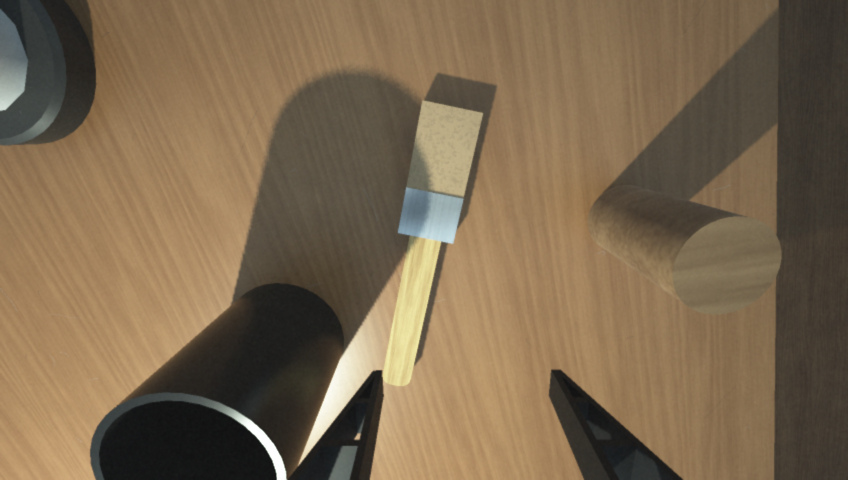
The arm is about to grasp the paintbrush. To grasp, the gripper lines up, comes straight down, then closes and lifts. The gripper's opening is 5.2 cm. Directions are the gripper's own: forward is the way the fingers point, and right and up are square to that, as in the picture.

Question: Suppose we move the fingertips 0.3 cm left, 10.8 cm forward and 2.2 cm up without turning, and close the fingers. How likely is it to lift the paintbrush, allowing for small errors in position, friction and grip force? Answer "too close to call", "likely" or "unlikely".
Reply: too close to call

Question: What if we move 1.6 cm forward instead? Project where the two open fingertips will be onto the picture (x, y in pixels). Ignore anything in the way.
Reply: (388, 354) and (536, 353)

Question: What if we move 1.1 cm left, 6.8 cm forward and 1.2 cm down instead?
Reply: (379, 314) and (483, 313)

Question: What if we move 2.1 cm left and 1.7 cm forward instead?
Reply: (331, 352) and (476, 351)

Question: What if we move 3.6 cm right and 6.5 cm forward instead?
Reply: (475, 294) and (584, 293)

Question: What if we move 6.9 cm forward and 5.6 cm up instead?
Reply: (395, 176) and (512, 175)

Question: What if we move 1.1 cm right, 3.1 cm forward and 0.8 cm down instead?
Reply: (420, 349) and (550, 348)
